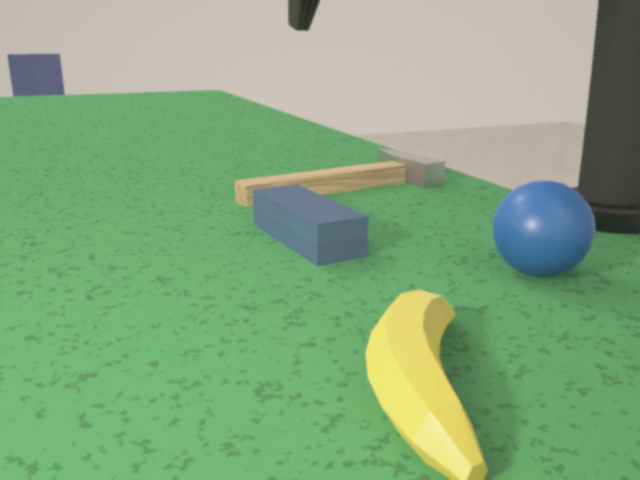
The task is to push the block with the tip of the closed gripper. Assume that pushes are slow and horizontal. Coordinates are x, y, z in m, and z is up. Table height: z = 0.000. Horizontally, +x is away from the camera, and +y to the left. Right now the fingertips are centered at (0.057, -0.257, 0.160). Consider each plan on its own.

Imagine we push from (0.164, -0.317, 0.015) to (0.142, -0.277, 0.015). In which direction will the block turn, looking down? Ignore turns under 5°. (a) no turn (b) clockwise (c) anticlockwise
b

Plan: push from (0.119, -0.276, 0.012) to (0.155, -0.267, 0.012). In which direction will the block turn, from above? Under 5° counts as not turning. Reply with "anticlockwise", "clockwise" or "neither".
neither

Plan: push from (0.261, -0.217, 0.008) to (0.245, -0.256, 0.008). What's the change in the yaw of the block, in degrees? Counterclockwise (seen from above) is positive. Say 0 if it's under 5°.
-18

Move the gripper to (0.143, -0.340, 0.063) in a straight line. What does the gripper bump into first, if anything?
Nothing

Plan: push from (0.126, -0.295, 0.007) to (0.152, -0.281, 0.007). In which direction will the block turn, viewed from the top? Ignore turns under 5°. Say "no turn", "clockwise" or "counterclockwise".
no turn

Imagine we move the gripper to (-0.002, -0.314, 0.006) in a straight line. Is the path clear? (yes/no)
no

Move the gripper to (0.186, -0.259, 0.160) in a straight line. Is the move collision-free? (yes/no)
yes
